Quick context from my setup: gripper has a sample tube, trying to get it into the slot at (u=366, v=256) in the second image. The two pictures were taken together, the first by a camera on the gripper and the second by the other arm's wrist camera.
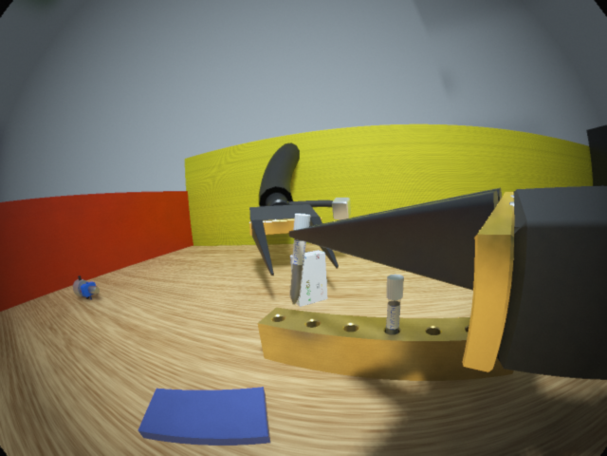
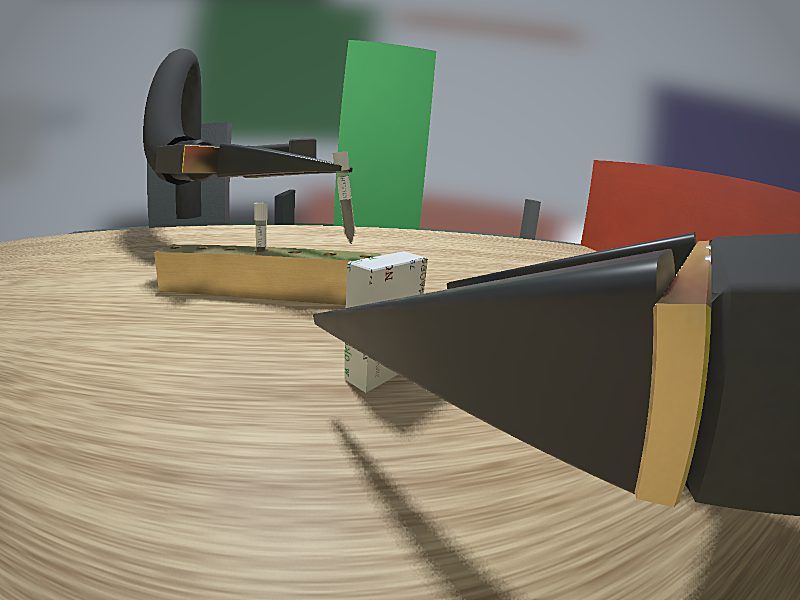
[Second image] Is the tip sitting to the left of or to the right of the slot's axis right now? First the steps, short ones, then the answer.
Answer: Tip at [351, 243], slot at [366, 256]
Gap along the axis ≈ 10.3 mm
Pushed straight in, it lands at [350, 256]
Its miss has a component of 15.6 px to the left
Scale that way ≈ 1.32 px/mm
Offset = 15.6 / 1.32 = 11.8 mm
So: left

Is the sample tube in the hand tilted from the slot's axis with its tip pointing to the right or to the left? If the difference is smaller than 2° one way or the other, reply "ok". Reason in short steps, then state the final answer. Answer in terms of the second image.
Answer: Tip at [351, 243]
50 mm back along its center line: [342, 176]
If it were straight, that would be at [355, 175]
The difference has a component of 12.3 px to the left
At about 1.41 px/mm, that's 12.3 / 1.41 = 8.7 mm
Its tail end leans asin(8.7 / 50) = 10° that way, so its tip points to the right
So: right

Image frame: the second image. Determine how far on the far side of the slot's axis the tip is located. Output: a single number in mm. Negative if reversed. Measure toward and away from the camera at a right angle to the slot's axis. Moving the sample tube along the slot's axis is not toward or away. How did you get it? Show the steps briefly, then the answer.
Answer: The second image: tip at [351, 243], slot at [366, 256]
The first image: tip at [293, 304], slot at [278, 318]
Let g be the gap along the axis, d the offset away from the second image's camera, and s the offset to the right in the second image
s ≈ -11.8 mm
In the second image it looks 8.6 mm out along the axis: 0.97 g + 0.24 d + 0.01 s = 8.6
In the first image it looks 8.6 mm out along the axis: 0.88 g - 0.42 d + 0.22 s = 8.6
Solving: g = 10.3 mm, d = -5.2 mm
So: -5.2
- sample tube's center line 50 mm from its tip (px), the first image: [300, 239]
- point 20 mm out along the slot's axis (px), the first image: [275, 294]
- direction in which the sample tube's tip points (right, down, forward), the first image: [-0.10, 0.98, 0.15]
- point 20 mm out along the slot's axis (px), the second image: [367, 230]
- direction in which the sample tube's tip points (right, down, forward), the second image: [0.08, 0.91, 0.40]
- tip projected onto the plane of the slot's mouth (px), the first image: [295, 316]
